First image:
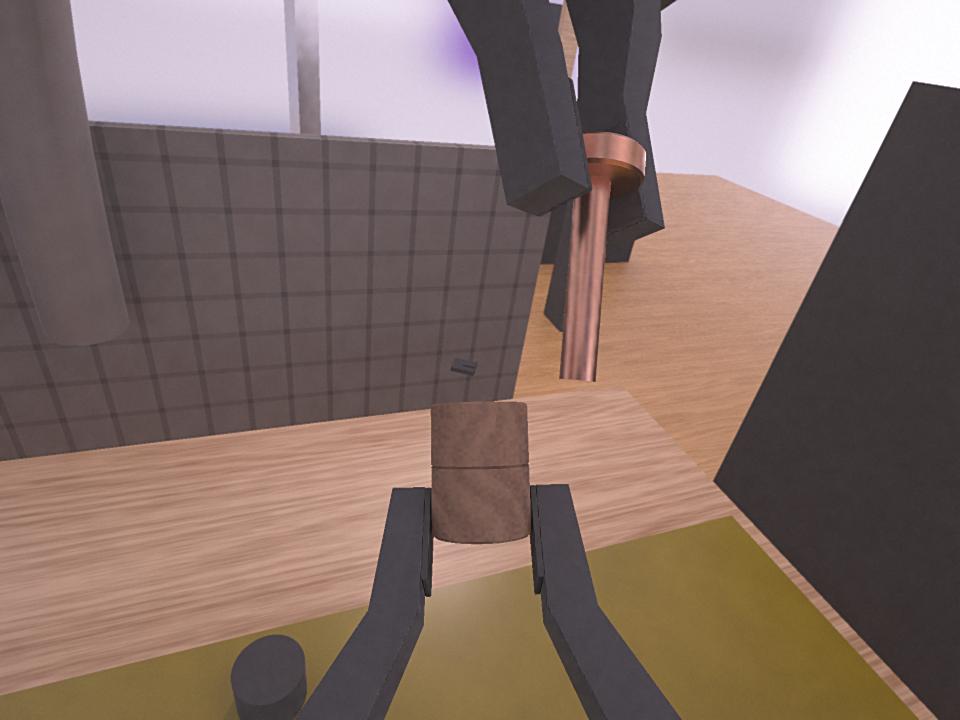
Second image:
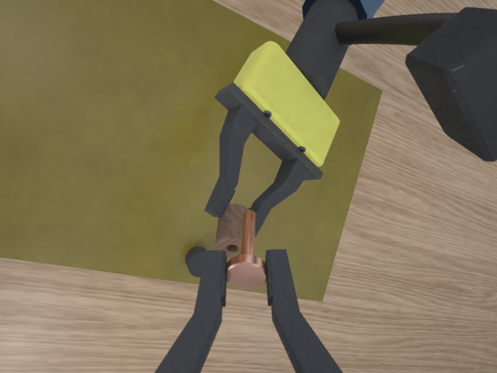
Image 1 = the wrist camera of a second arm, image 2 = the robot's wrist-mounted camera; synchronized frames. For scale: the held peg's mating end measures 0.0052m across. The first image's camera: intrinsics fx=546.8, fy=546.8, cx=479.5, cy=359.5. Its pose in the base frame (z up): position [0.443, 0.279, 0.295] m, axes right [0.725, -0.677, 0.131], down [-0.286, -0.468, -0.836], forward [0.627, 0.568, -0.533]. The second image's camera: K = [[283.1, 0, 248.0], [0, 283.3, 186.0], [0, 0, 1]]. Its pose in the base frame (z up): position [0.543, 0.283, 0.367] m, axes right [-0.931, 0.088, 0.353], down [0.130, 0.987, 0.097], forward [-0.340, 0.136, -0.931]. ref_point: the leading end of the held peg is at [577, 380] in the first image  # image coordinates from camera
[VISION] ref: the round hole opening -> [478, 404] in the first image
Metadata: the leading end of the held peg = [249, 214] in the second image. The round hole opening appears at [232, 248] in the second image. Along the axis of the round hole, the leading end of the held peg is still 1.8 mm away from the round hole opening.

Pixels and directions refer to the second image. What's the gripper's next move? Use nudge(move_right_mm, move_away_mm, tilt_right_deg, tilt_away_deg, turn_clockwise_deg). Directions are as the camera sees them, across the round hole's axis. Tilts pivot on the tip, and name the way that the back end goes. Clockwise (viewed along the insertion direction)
nudge(-7.5, 28.3, 2, 7, 0)
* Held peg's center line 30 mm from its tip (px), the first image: [593, 178]
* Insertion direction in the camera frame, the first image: [0.02, 0.99, -0.13]
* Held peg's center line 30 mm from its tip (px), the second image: [246, 269]
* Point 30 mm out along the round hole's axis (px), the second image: [228, 306]
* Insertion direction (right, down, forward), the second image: [0.01, -0.66, 0.75]
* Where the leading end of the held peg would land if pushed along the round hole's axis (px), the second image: [249, 211]
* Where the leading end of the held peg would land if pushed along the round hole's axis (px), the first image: [577, 393]
